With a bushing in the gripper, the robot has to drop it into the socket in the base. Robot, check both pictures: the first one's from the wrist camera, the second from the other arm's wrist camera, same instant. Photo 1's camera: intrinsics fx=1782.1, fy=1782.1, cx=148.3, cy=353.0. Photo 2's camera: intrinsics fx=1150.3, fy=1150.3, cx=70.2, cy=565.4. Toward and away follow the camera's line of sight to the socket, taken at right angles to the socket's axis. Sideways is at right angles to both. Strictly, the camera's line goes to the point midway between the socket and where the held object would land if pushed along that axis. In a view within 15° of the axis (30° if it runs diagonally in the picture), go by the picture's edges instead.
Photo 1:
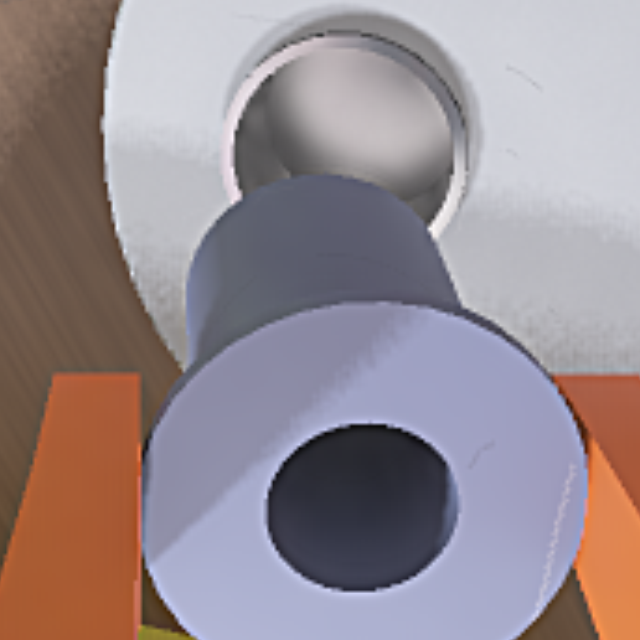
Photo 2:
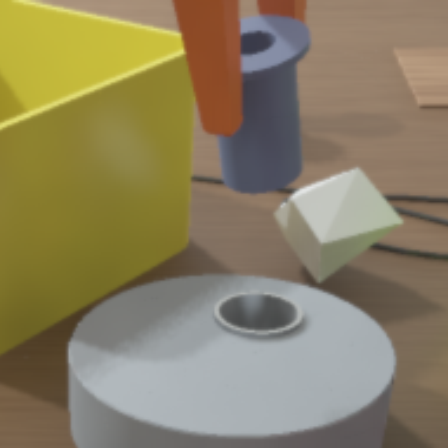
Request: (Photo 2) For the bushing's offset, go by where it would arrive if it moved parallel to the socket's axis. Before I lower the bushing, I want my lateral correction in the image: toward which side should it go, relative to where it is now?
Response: The right.
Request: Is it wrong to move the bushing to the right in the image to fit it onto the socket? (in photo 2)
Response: No
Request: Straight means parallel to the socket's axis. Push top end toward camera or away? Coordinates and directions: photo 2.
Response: away
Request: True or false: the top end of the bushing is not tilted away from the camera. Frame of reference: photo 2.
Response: True
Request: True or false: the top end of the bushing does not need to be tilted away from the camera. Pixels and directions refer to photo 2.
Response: False
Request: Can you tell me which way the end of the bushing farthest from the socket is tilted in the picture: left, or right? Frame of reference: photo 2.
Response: Left
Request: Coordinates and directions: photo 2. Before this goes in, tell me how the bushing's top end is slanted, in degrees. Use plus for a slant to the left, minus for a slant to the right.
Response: +9.2°
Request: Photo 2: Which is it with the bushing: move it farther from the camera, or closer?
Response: Move it farther from the camera, 2.2 mm.
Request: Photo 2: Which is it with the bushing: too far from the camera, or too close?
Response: Too close to the camera, 2.2 mm.
